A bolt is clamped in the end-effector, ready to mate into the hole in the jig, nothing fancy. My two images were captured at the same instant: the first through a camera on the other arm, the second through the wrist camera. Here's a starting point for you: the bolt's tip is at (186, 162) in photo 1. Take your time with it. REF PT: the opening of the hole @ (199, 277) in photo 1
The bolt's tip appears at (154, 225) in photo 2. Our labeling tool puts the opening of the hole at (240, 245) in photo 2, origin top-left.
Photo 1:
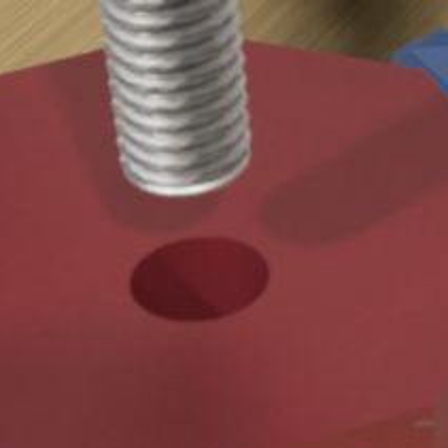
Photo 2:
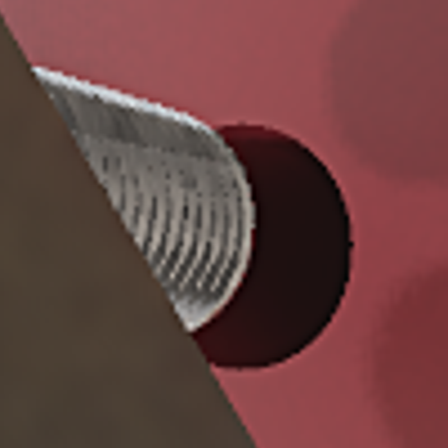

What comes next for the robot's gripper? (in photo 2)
It's lined up and straight, so slide it straight in.
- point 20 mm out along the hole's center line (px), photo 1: (179, 93)
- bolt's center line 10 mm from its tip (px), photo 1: (175, 63)
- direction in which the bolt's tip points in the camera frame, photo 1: [0.12, 0.71, 0.69]
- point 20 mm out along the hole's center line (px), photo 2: (100, 214)
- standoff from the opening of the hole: 12.9 mm
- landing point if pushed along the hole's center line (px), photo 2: (241, 245)
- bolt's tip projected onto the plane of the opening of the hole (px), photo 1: (199, 277)
